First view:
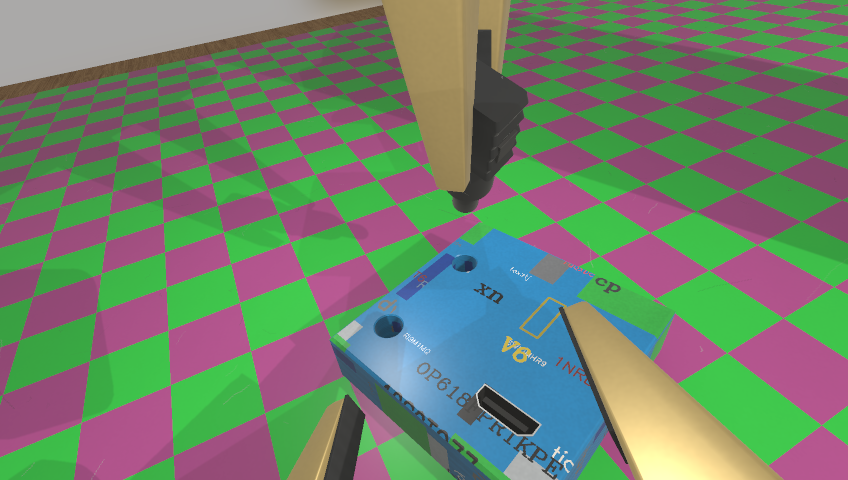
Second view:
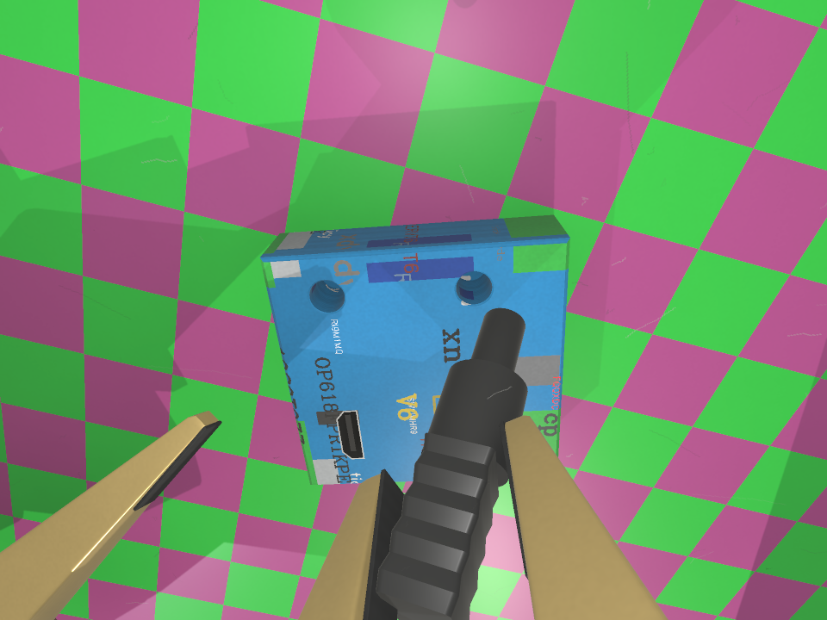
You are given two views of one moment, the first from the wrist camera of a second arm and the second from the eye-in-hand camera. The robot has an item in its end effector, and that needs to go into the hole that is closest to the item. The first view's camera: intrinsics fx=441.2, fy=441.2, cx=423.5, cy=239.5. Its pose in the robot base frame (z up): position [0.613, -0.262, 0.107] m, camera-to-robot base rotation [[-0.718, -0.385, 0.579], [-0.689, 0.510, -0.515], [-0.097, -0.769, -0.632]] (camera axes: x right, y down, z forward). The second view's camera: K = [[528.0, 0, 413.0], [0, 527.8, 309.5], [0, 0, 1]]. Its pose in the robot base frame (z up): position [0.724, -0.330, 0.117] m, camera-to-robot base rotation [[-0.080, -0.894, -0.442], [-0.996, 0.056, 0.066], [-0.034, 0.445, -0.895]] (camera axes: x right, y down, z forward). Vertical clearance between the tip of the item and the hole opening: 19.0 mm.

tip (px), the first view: [465, 201]
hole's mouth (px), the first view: [464, 262]
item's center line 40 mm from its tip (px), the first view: [476, 110]
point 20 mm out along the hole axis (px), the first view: [461, 208]
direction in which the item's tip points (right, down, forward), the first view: [0.03, 0.36, 0.93]
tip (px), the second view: [504, 321]
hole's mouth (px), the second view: [474, 288]
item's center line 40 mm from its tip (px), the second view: [438, 556]
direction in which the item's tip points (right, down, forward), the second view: [0.32, -0.74, 0.59]
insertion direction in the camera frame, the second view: [0.03, -0.45, 0.89]
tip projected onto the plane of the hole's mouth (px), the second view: [493, 278]
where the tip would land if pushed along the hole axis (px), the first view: [467, 252]
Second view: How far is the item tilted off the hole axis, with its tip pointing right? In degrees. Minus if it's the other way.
22
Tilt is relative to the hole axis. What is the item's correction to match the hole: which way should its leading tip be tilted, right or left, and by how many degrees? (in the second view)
Left, 22 degrees
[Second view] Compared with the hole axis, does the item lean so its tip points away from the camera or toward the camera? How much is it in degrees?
toward, 20 deg
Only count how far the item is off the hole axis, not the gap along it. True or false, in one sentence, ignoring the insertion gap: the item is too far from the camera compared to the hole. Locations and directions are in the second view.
False, it is not too far from the camera.
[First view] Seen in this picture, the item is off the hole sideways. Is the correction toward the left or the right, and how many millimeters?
Toward the left, 1.1 mm
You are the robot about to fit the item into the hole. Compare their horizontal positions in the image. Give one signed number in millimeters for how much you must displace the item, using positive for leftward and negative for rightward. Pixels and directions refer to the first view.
+1.1 mm
